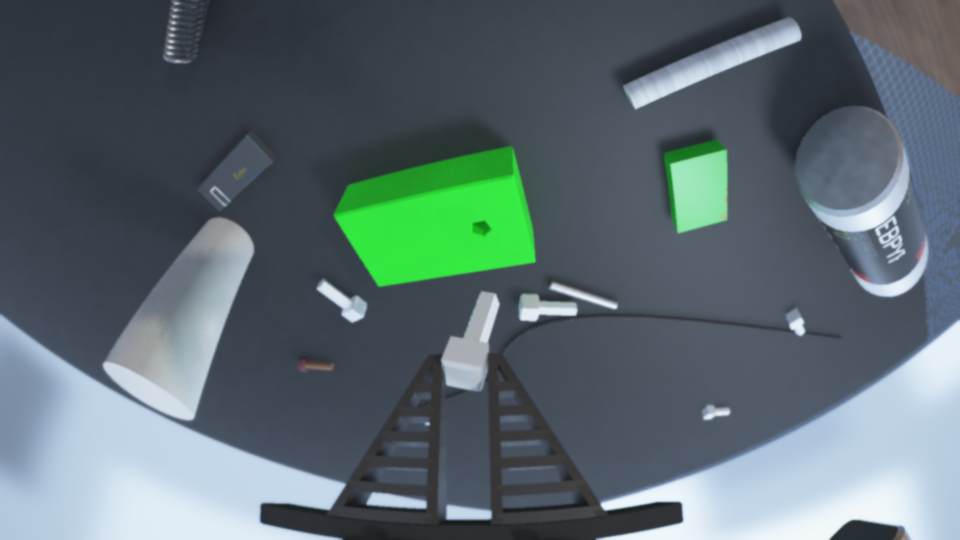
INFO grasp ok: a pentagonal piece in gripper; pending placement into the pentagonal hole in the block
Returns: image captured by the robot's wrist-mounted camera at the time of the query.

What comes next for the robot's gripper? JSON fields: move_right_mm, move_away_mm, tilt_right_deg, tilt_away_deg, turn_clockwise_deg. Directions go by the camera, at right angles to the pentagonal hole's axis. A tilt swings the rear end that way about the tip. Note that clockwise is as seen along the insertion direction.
{"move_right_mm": -4.0, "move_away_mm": 6.3, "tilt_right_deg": 12, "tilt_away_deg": 9, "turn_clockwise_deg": -13}

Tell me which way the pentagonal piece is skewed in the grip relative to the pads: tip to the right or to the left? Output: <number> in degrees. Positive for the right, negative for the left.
14
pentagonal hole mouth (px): (480, 228)
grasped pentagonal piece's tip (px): (488, 299)
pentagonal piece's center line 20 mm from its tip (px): (472, 344)
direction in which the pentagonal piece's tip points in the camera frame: [0.24, -0.59, 0.77]
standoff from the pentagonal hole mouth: 41.8 mm
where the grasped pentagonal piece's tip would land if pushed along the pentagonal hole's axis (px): (491, 217)
